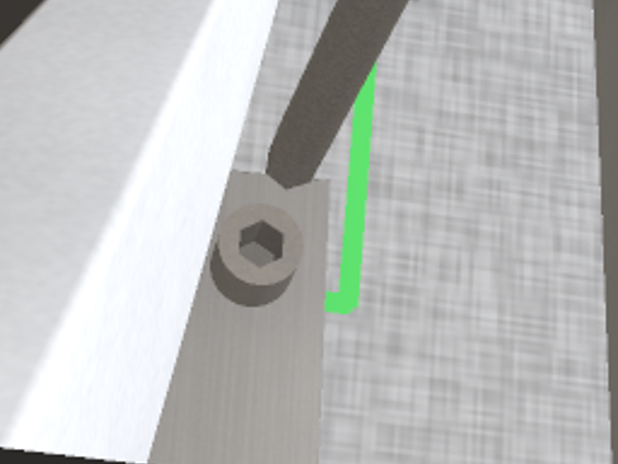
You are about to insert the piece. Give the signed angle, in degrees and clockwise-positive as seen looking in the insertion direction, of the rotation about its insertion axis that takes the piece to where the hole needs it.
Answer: -4.9°
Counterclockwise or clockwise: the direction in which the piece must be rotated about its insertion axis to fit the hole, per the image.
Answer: counterclockwise
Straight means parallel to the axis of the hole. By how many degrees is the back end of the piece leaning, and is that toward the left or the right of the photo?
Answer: 1.8°, toward the right.
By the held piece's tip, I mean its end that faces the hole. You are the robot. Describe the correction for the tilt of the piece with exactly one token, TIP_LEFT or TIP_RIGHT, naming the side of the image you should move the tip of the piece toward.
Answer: TIP_RIGHT
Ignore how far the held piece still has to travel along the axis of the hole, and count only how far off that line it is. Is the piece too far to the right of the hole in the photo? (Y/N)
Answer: N
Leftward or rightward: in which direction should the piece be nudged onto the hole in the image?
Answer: Rightward
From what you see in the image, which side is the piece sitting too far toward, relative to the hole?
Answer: The left
